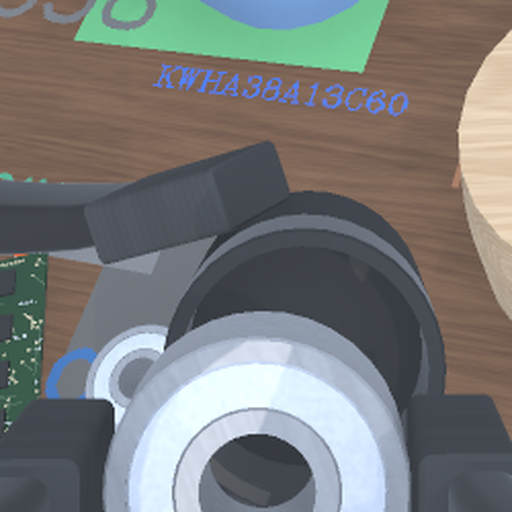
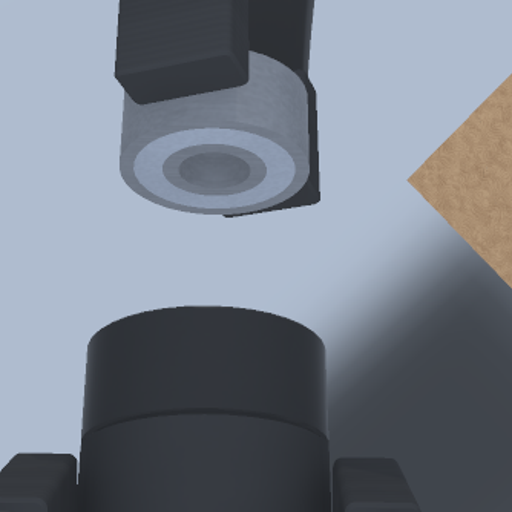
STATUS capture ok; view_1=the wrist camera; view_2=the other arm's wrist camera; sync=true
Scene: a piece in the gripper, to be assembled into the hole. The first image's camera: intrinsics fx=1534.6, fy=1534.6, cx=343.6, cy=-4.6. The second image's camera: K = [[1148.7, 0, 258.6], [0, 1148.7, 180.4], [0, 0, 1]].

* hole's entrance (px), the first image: (304, 371)
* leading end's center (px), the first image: (262, 453)
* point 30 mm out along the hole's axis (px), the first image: (299, 436)
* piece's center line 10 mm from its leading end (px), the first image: (258, 482)
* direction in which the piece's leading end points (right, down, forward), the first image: [-0.01, 0.02, 1.00]
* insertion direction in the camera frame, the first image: [-0.01, 0.02, 1.00]
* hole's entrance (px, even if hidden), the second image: (206, 350)
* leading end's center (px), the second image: (214, 170)
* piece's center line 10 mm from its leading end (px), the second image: (215, 116)
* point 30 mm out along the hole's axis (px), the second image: (209, 173)
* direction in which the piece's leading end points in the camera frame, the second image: [0.00, 0.87, -0.49]
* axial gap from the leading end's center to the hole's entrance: 28 mm
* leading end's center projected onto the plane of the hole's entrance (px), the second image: (212, 339)
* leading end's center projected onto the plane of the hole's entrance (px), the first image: (272, 390)

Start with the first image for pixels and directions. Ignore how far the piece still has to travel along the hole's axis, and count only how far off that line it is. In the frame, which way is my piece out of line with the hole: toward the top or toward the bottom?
bottom

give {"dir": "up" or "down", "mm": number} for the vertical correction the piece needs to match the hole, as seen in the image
{"dir": "up", "mm": 2}
